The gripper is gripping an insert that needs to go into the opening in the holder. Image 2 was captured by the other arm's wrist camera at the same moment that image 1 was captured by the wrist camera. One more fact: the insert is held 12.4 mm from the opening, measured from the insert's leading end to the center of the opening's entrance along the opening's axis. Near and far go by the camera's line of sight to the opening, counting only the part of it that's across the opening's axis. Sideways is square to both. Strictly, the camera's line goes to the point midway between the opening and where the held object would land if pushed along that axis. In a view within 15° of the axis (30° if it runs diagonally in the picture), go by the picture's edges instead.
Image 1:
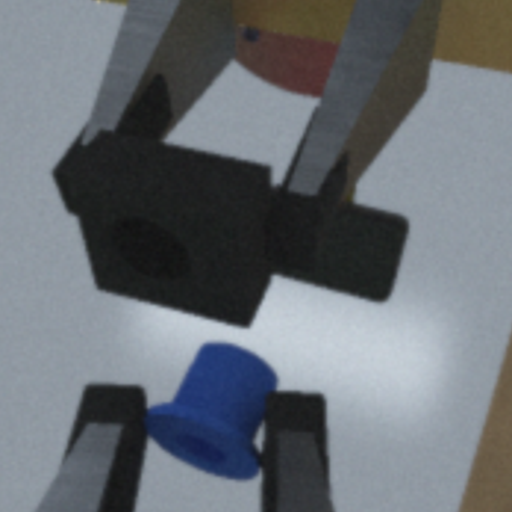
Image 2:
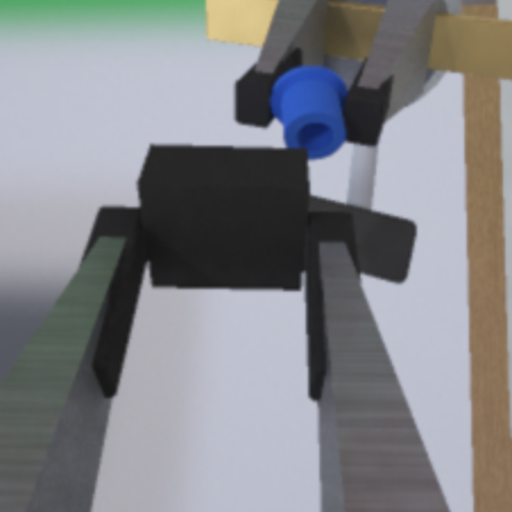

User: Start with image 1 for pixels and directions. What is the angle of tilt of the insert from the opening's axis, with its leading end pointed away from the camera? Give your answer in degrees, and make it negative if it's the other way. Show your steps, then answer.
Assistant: Leading end at [238, 367]
10 mm back along its center line: [216, 414]
If it were straight, that would be at [218, 412]
The difference has a component of 3.3 px further from the camera
At about 2.83 px/mm, that's 3.3 / 2.83 = 1.2 mm
Its tail end leans asin(1.2 / 10) = 7° that way, so its leading end points nearer to the camera
Answer: -7
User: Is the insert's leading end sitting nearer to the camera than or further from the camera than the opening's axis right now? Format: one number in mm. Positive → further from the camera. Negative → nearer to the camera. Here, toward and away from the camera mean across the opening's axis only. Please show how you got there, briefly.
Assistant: Image 1: leading end at [238, 367], opening at [147, 256]
Image 2: leading end at [314, 137], opening at [221, 195]
Let g be the gap along the axis, d the offset away from image 1's camera, and s the offset to the right in image 1
s ≈ 25.1 mm
In image 1 it looks 8.3 mm out along the axis: 0.8 g + 0.6 d - 0.07 s = 8.3
In image 2 it looks 21.7 mm across the axis (right is positive): -0.49 d + 0.87 s = 21.7
Solving: g = 12.4 mm, d = 0.3 mm
Answer: 0.3
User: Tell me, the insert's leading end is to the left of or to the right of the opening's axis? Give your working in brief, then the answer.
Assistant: Leading end at [238, 367], opening at [147, 256]
Gap along the axis ≈ 12.4 mm
Pushed straight in, it lands at [260, 318]
Its miss has a component of 128.8 px to the right
Scale that way ≈ 5.14 px/mm
Offset = 128.8 / 5.14 = 25.1 mm
Answer: right
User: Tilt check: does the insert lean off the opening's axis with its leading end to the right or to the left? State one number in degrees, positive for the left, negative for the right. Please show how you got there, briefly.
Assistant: Leading end at [238, 367]
10 mm back along its center line: [216, 414]
If it were straight, that would be at [218, 412]
The difference has a component of 0.1 px to the left
At about 5.64 px/mm, that's 0.1 / 5.64 = 0.0 mm
Its tail end leans asin(0.0 / 10) = 0° that way
Answer: 0
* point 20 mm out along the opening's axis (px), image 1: [97, 334]
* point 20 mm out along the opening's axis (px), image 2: [228, 147]
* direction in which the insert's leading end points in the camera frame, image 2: [0.05, 0.64, -0.77]
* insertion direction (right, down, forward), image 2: [0.01, 0.55, -0.83]
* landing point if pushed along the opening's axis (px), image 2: [317, 166]
